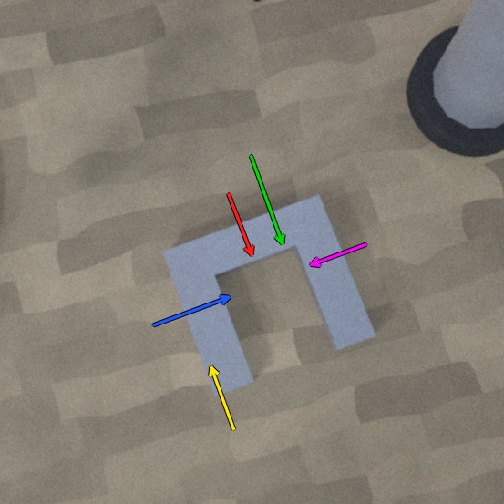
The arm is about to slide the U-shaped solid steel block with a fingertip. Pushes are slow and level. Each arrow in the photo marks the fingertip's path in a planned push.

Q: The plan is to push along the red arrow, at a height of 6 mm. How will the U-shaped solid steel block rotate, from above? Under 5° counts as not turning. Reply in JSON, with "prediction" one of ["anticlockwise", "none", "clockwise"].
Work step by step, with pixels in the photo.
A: The push goes from (228, 194) to (251, 254).
In the photo, it goes mostly down.
The center of mass is at (263, 283).
The push's line passes through the center of mass.
Pushing down, through the center of mass, slides it with almost no turn.
Answer: {"prediction": "none"}
